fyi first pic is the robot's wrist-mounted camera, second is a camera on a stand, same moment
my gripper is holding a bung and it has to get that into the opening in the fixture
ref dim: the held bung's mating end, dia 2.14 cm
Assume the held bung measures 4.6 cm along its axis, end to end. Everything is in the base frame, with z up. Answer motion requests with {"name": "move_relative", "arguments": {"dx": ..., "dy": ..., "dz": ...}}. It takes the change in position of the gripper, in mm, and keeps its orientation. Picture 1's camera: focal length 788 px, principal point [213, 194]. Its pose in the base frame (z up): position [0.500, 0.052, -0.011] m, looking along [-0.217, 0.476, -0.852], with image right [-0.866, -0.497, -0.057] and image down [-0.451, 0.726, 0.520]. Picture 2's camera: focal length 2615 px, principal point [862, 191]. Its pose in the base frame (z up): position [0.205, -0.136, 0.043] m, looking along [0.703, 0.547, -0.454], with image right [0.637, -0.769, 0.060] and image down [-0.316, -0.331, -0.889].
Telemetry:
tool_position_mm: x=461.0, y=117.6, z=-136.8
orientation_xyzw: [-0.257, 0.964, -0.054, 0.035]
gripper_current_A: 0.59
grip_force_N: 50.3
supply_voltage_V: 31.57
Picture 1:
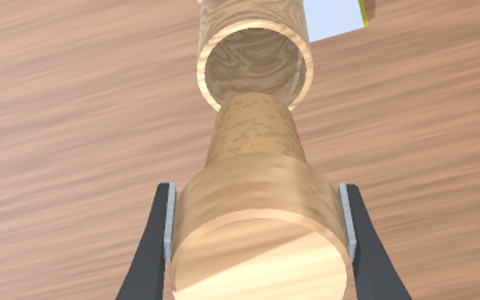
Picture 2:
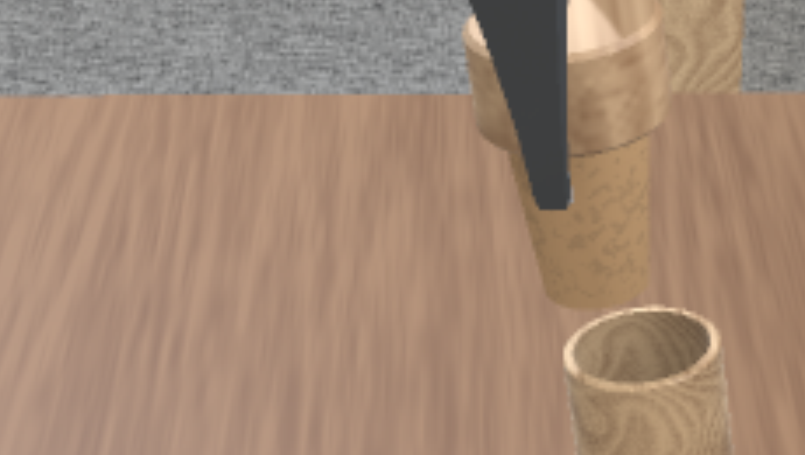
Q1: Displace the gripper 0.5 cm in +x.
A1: {"name": "move_relative", "arguments": {"dx": 5.0, "dy": 0.0, "dz": 0.0}}
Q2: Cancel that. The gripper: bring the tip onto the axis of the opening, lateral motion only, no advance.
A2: {"name": "move_relative", "arguments": {"dx": 2.7, "dy": -5.4, "dz": 0.7}}
